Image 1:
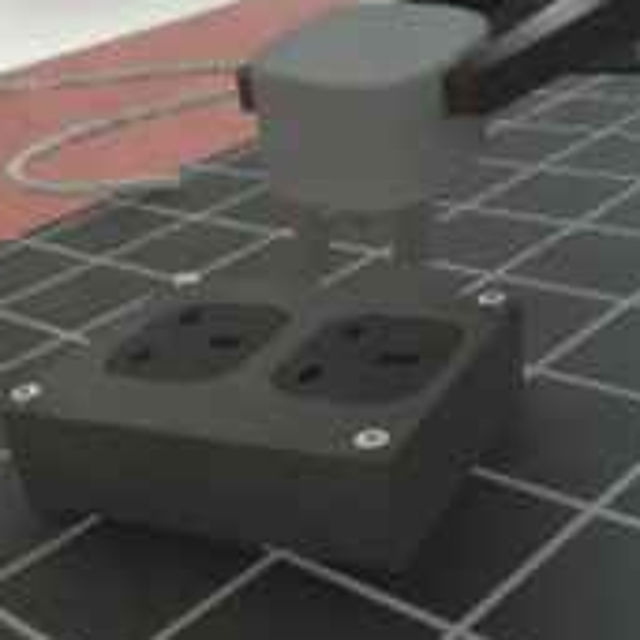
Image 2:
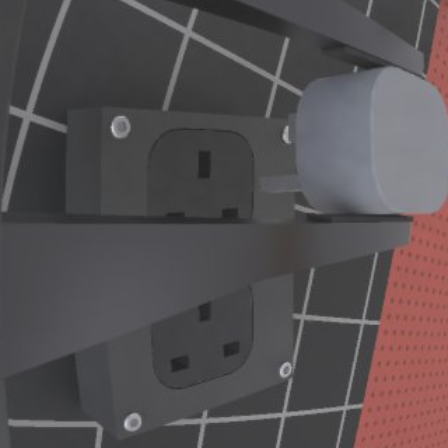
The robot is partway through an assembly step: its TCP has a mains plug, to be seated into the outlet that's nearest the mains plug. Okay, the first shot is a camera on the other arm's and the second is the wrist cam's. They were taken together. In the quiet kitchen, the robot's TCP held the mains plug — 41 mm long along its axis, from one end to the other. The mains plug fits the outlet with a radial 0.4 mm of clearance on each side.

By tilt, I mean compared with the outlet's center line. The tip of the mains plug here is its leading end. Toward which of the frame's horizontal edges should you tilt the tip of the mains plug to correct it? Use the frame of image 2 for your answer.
Toward the top edge

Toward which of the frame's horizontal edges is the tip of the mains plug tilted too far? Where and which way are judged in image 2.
Toward the bottom edge

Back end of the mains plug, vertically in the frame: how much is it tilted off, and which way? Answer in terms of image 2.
6°, up

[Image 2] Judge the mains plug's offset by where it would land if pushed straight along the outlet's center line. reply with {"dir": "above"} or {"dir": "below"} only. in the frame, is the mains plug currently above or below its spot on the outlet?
{"dir": "above"}

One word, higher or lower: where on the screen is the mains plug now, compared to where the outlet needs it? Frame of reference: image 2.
higher

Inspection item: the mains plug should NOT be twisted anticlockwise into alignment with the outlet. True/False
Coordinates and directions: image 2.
False

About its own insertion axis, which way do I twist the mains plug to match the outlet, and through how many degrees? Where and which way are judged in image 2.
Counterclockwise, through 4 degrees.

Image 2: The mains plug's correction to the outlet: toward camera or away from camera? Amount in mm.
Toward camera, 9.1 mm.

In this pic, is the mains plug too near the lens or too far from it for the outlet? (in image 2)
Too far

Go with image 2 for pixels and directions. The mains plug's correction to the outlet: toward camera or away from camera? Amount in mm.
Toward camera, 9.1 mm.

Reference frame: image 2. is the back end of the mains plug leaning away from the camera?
yes

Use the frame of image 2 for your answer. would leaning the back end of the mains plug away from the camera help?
no

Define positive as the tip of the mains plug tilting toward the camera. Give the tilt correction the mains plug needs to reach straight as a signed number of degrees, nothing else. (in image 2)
-4
